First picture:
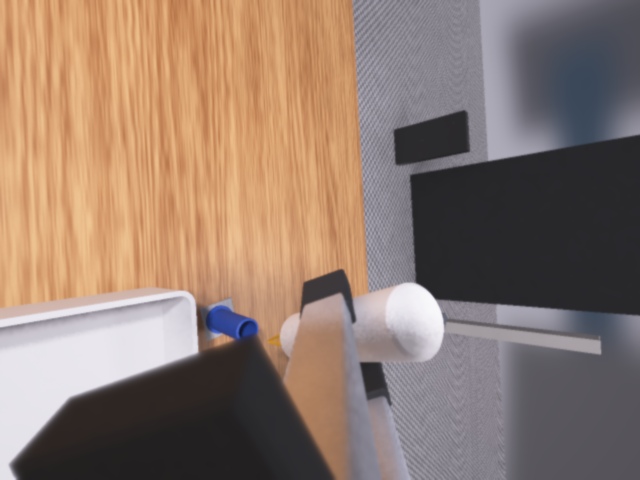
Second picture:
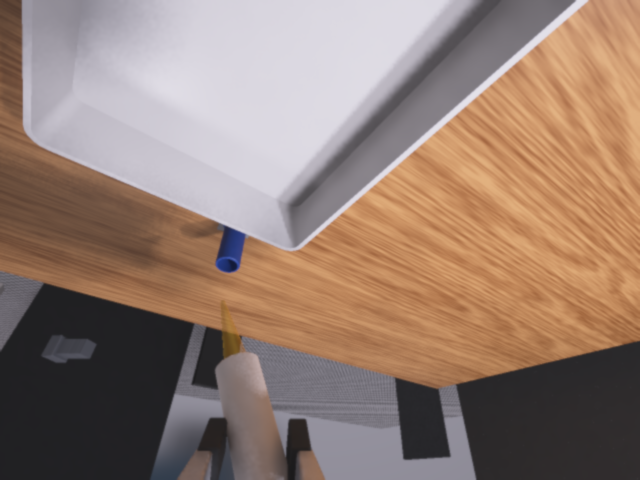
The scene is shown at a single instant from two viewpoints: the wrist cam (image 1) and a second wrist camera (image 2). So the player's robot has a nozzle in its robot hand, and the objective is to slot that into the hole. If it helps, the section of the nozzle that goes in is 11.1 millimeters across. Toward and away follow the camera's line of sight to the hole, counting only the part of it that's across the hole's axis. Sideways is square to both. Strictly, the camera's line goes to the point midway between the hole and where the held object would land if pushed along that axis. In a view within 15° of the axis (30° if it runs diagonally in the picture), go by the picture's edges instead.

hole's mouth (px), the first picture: x=248, y=330
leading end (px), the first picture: x=269, y=341
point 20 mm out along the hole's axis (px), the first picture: x=266, y=338
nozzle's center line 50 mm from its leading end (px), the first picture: x=317, y=334
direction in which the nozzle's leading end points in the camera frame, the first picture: [-0.49, 0.31, 0.81]
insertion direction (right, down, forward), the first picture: [-0.66, 0.01, 0.75]
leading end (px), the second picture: x=222, y=301
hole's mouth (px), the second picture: x=227, y=265
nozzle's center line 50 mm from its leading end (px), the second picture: x=243, y=393
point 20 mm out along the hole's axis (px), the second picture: x=221, y=292
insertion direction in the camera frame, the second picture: [-0.04, -0.69, 0.72]
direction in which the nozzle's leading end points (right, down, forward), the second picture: [-0.37, -0.67, 0.64]
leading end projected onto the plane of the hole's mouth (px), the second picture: x=230, y=263
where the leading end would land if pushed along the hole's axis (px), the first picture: x=243, y=330

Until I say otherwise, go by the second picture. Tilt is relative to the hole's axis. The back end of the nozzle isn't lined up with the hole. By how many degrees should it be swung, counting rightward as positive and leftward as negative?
-20°

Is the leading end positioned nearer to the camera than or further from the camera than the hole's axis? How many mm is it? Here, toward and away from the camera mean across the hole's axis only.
nearer, 2 mm

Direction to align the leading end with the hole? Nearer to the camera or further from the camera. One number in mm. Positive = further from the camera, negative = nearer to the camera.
+2
